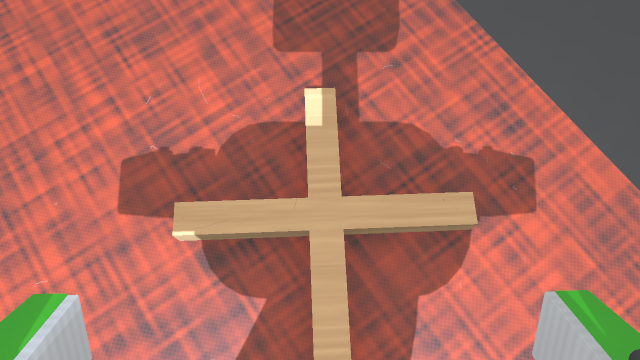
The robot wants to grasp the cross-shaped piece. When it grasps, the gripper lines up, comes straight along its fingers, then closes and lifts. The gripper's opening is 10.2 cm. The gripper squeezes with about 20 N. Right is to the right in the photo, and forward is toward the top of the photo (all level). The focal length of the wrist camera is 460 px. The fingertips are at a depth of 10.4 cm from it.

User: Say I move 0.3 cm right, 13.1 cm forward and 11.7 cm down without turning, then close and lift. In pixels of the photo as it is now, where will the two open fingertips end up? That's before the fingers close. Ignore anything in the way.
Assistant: (228, 85) and (411, 85)

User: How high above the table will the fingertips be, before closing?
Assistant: 2.1 cm

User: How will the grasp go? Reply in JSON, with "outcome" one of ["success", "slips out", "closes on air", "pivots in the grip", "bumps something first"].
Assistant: {"outcome": "closes on air"}
